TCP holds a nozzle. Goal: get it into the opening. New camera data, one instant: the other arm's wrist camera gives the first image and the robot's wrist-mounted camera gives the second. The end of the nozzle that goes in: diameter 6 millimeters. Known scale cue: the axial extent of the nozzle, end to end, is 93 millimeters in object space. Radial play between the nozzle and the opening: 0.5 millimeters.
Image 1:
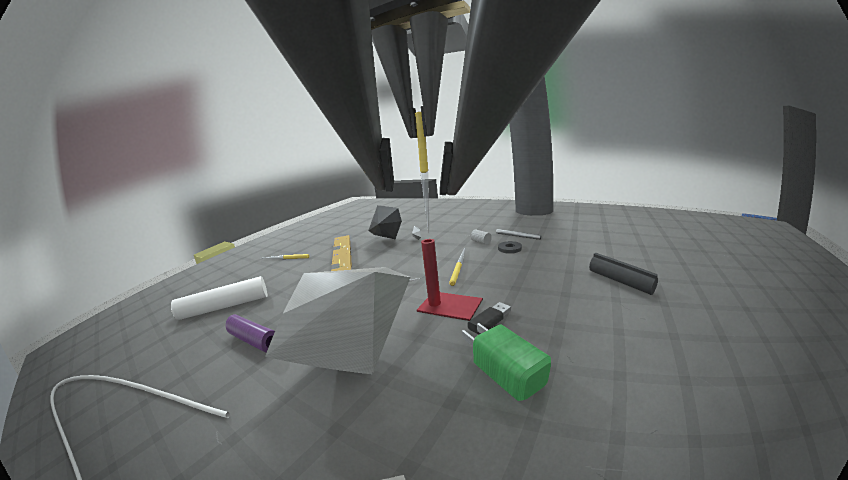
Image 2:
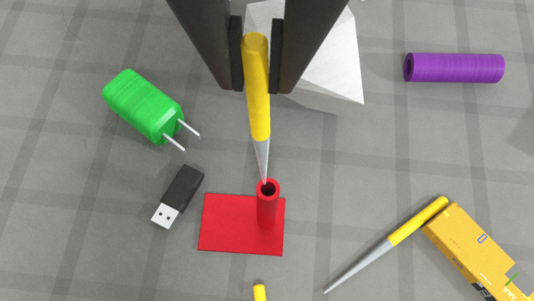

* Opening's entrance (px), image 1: (427, 241)
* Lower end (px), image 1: (428, 233)
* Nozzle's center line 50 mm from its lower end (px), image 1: (424, 169)
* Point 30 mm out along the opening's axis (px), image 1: (423, 204)
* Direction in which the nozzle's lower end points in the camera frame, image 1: [0.08, 0.94, 0.35]
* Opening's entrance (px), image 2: (268, 189)
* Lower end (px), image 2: (264, 183)
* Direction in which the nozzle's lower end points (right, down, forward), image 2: [0.02, 0.40, 0.92]
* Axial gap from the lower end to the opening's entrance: 6.6 mm
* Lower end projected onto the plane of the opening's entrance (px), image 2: (264, 188)
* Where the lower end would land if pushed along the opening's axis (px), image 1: (429, 241)
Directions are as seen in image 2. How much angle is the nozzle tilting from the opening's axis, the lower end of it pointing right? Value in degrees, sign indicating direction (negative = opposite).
2.3
